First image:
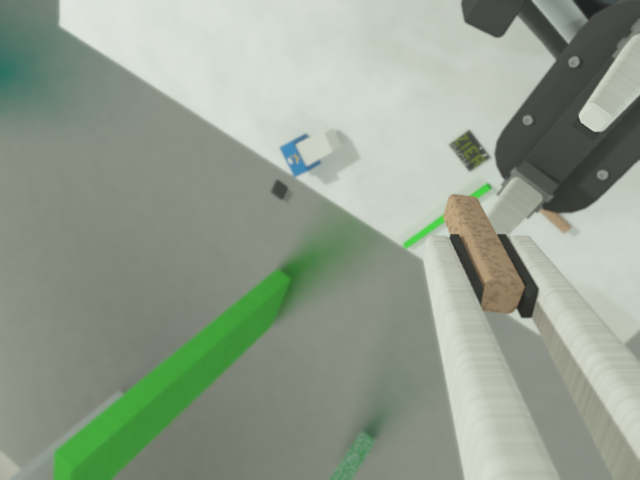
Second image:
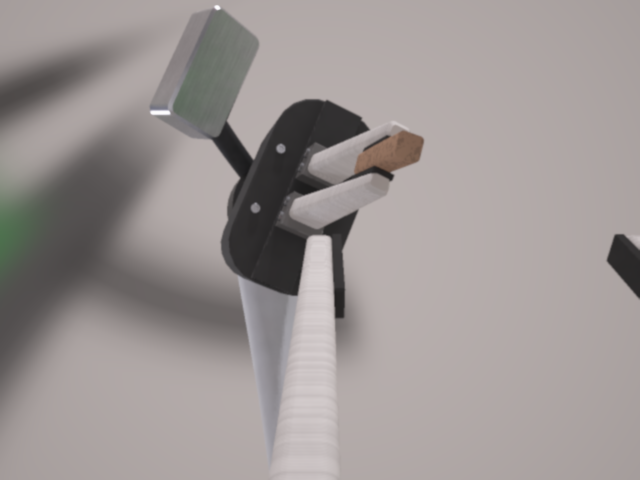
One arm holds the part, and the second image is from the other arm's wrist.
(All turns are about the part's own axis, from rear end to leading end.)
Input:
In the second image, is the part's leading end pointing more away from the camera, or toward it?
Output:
toward
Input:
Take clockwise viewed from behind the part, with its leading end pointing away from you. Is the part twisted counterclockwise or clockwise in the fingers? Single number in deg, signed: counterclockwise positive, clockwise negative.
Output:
-7.6
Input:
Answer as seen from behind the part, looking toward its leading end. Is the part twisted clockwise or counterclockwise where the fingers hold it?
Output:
clockwise
